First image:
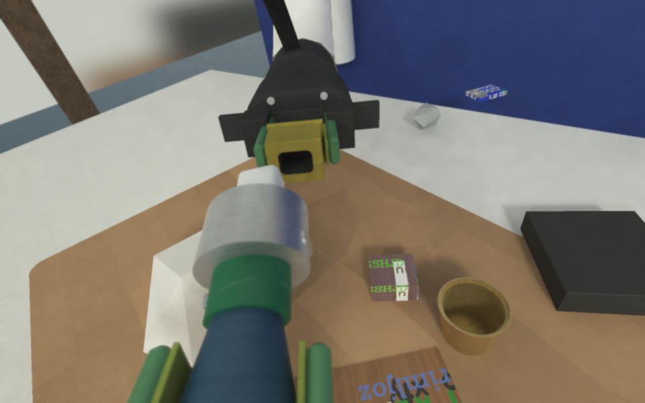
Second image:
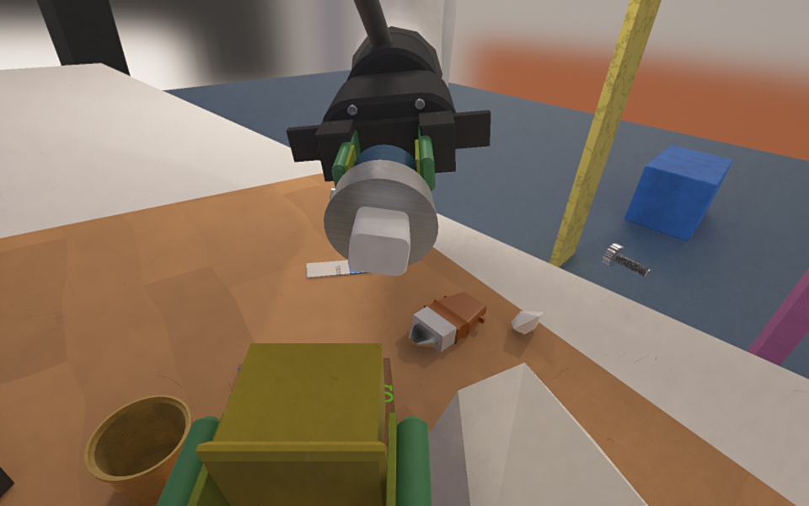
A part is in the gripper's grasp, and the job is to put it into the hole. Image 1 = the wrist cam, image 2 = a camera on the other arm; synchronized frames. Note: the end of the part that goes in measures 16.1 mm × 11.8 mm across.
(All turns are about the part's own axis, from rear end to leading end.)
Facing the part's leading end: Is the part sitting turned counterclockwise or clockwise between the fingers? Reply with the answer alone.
Clockwise
